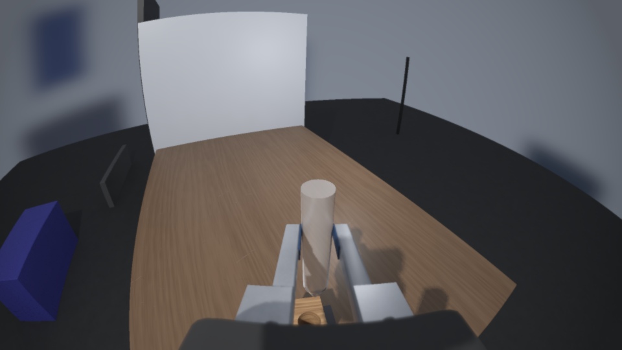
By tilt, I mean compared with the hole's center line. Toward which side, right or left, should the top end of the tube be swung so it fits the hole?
right
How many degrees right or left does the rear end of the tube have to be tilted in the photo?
2° right.
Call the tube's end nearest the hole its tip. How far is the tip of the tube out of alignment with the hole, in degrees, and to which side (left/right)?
2 degrees, right
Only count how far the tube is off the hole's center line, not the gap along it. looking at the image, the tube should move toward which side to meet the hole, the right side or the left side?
the left side
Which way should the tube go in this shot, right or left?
It should go left.
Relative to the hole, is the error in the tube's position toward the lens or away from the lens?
Away from the lens
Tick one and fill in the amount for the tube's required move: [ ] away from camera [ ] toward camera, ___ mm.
Toward camera, 5.6 mm
